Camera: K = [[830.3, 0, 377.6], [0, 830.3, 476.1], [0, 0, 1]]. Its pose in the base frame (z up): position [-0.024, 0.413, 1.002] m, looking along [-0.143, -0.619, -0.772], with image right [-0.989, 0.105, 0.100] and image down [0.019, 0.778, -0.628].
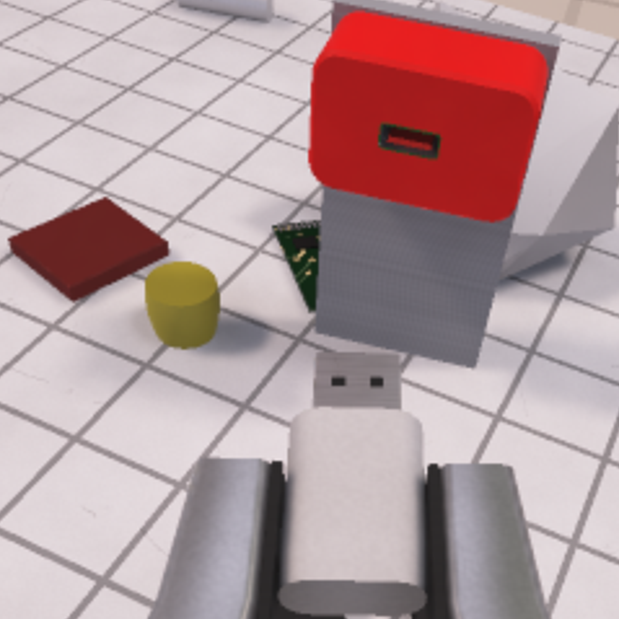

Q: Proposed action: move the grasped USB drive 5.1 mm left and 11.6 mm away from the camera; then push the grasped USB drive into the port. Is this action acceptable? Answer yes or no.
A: No. Swing the grasped USB drive's tail end 13 deg left, pivoting on its leading end. Turn it 3 deg clockwise, as seen from its tail end. Then make that move, and push it straight in.

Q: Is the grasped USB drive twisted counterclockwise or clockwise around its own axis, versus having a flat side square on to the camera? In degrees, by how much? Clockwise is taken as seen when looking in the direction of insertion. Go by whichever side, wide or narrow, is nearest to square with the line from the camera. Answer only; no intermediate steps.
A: 0 deg

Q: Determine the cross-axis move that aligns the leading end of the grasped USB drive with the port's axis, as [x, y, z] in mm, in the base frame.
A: [6.9, -2.3, -10.4]

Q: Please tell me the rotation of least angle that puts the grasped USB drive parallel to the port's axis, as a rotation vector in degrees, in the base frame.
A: [4, -1, -13]

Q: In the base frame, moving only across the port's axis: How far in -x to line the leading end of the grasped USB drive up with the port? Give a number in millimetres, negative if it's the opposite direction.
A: -6.9

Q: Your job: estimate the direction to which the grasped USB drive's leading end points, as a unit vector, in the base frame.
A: [-0.10, -0.99, 0.07]

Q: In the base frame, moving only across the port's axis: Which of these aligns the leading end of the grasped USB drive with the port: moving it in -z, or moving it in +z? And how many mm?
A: -z, 10.4 mm
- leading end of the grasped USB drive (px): (357, 362)
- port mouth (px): (409, 141)
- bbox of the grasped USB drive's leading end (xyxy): [315, 350, 400, 374]
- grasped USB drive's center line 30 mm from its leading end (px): (353, 543)
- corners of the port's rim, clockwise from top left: (382, 124), (439, 136), (435, 158), (379, 146)
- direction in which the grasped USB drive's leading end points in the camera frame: [0.00, -0.82, 0.57]
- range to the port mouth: 19.3 cm
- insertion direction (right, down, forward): [0.22, -0.74, 0.63]
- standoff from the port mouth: 81.8 mm
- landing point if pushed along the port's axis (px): (450, 101)
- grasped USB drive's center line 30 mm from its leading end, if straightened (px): (300, 526)
